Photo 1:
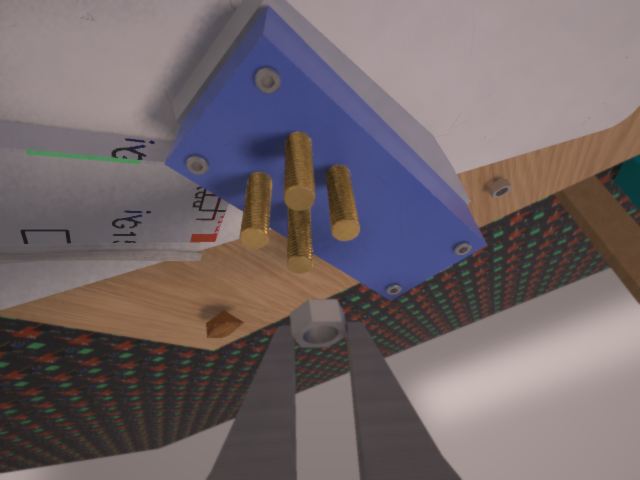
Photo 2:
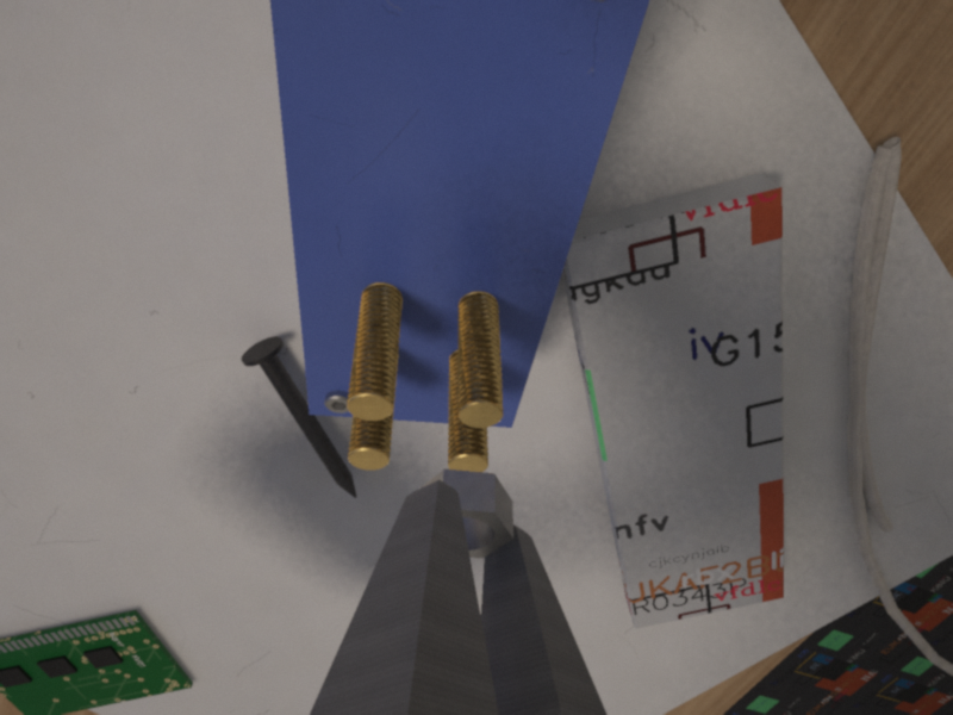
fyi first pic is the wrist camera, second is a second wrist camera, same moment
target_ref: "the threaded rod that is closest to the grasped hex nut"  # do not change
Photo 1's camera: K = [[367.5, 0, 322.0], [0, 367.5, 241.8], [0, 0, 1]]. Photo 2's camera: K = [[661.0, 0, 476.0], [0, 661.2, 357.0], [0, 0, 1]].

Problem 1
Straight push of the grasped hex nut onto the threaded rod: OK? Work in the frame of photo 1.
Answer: Not yet. Swing the grasped hex nut's rear end 6° left, pivoting on its leading end. Shift the grasped hex nut 3.3 mm left. Then guide it straight on.
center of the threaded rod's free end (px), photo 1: [299, 265]
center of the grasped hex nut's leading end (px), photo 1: [317, 312]
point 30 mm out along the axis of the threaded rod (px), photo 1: [301, 403]
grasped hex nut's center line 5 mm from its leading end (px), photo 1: [320, 334]
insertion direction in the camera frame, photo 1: [-0.05, -0.72, 0.70]
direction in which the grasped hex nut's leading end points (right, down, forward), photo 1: [-0.15, -0.73, 0.67]
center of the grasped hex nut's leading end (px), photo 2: [464, 494]
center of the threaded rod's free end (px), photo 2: [480, 416]
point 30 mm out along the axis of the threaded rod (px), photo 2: [486, 666]
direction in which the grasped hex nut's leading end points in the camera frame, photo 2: [0.02, -0.70, 0.71]
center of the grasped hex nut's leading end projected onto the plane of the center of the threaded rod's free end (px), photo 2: [463, 404]
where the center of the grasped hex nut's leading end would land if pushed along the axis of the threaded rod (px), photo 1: [314, 264]
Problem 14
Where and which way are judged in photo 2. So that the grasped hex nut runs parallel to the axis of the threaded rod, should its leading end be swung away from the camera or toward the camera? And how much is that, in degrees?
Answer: toward, 6°
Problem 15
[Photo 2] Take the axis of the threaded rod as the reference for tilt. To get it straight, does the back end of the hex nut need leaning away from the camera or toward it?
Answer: Away from the camera
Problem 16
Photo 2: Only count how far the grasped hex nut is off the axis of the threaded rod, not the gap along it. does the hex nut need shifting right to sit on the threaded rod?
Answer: yes
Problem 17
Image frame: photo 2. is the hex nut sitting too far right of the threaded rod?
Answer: no
